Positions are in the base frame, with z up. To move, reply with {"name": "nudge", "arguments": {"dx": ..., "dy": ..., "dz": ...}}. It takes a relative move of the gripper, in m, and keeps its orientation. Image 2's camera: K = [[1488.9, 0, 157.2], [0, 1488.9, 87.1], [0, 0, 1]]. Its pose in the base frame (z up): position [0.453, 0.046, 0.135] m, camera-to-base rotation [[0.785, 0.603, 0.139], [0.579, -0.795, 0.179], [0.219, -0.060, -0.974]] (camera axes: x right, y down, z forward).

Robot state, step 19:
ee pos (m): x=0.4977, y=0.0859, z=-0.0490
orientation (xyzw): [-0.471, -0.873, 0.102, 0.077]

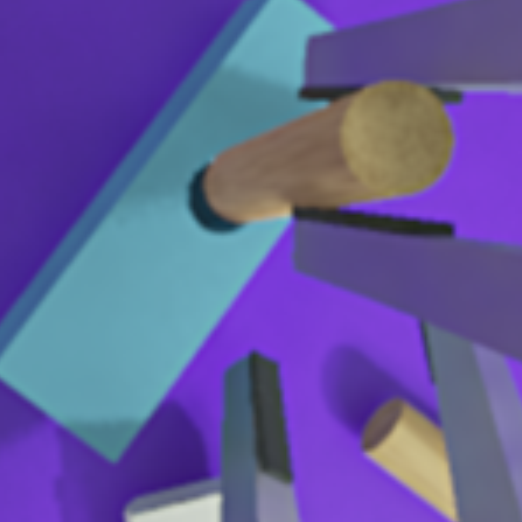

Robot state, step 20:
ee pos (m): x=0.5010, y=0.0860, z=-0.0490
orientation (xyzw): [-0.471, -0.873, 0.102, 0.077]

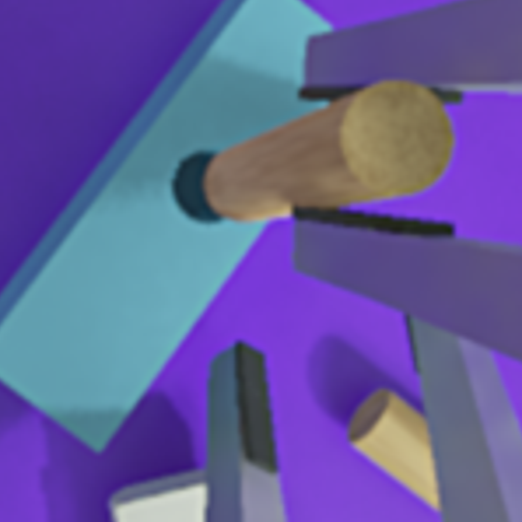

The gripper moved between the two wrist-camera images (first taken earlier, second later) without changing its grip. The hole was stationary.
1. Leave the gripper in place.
{"name": "nudge", "arguments": {"dx": 0.0000, "dy": 0.0000, "dz": 0.0000}}
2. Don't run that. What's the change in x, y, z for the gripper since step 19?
x=0.0033, y=0.0001, z=0.0000
